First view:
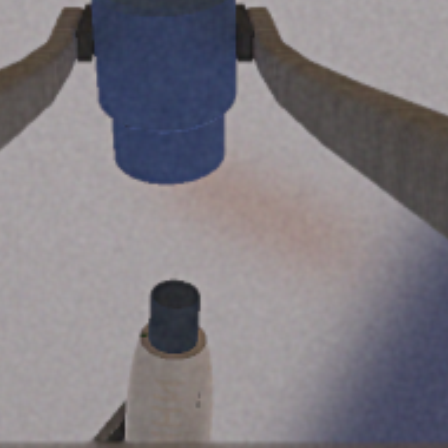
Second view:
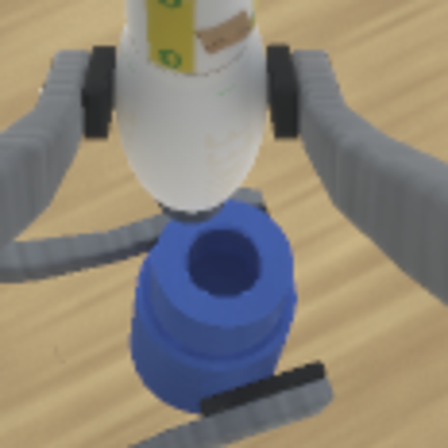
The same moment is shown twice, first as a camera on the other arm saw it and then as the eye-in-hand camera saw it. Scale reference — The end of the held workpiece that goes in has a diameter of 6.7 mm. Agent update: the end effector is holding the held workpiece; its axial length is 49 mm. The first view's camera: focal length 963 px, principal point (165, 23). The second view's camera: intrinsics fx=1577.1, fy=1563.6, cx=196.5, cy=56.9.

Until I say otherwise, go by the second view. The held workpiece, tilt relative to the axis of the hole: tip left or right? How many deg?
right, 3°

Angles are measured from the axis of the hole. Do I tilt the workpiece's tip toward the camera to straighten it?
Yes.

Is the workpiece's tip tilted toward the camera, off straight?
No.
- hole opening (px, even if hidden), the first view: (169, 152)
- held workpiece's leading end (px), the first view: (175, 293)
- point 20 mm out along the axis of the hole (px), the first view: (174, 275)
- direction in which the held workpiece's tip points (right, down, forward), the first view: [0.04, -0.94, -0.33]
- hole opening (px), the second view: (224, 261)
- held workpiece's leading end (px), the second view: (191, 190)
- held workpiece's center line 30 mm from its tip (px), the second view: (190, 50)
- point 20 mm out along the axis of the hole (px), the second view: (245, 173)
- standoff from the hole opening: 18.8 mm
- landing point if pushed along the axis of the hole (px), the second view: (177, 271)
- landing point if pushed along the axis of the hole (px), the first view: (171, 174)

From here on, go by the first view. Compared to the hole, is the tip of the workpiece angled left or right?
Right.

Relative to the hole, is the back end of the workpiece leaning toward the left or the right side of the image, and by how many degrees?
Toward the left side, 4 degrees
